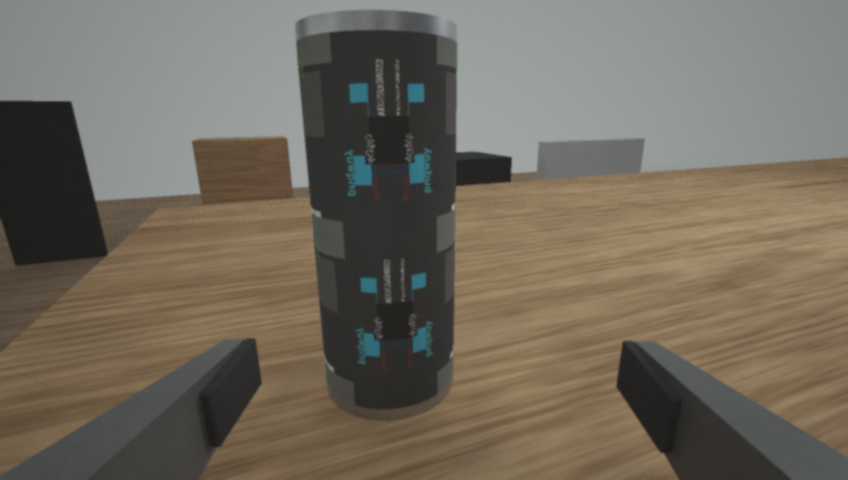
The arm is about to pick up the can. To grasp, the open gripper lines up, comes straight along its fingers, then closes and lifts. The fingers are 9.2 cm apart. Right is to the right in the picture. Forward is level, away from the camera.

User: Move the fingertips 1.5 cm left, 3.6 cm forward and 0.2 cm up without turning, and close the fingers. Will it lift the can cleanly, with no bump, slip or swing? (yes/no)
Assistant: no

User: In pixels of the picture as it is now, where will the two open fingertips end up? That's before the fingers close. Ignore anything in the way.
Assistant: [256, 295] and [527, 296]

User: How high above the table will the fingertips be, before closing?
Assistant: 4.8 cm
